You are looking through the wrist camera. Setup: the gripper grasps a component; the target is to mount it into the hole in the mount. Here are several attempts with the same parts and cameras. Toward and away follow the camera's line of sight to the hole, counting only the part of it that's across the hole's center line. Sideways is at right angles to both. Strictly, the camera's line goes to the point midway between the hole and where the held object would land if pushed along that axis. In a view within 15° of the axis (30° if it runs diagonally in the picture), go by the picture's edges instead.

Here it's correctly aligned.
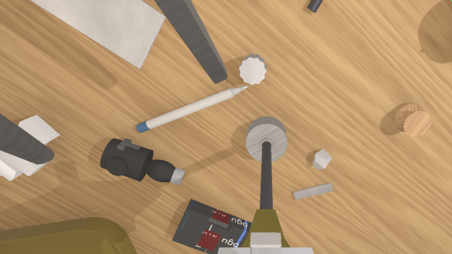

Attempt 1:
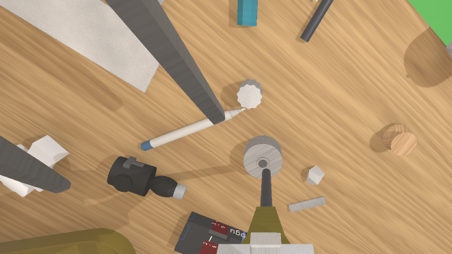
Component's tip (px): [266, 172]
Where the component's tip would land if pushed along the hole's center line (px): [266, 166]
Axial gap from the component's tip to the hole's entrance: 12.0 mm

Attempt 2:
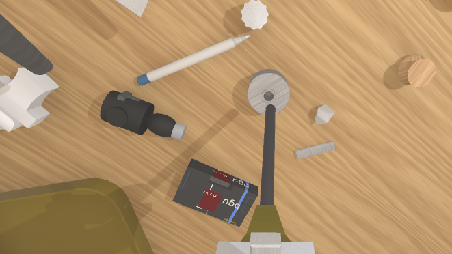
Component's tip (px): [270, 108]
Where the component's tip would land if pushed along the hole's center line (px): [270, 101]
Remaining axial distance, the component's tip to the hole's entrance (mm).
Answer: Unclear when looking along the axis: about 12 to 38 mm. A side view would settle it.

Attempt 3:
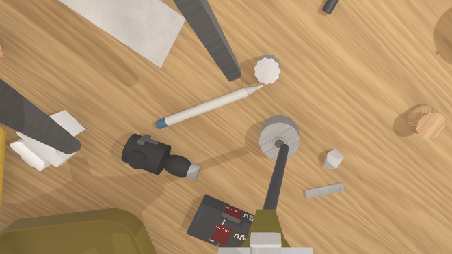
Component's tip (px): [284, 148]
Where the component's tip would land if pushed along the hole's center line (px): [284, 144]
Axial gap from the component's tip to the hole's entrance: 8.5 mm

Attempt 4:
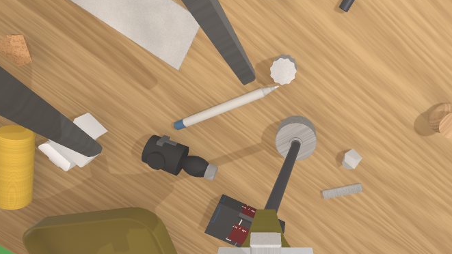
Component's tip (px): [295, 146]
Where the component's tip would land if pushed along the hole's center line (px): [295, 142]
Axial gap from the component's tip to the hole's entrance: 8.5 mm

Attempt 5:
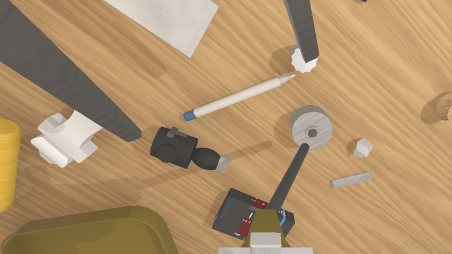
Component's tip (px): [305, 147]
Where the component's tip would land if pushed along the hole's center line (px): [302, 139]
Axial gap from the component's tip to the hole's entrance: 16.0 mm

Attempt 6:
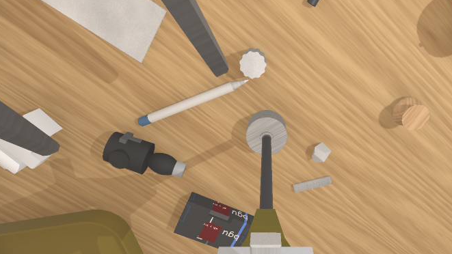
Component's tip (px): [266, 140]
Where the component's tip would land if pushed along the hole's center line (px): [266, 137]
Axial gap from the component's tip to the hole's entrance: 6.9 mm

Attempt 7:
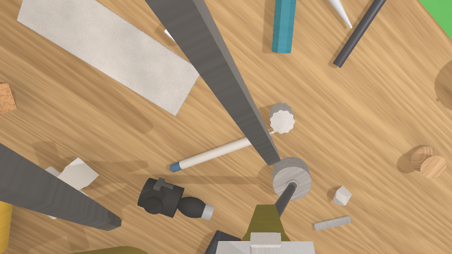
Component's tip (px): [291, 188]
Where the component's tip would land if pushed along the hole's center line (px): [290, 182]
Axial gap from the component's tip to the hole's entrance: 10.1 mm
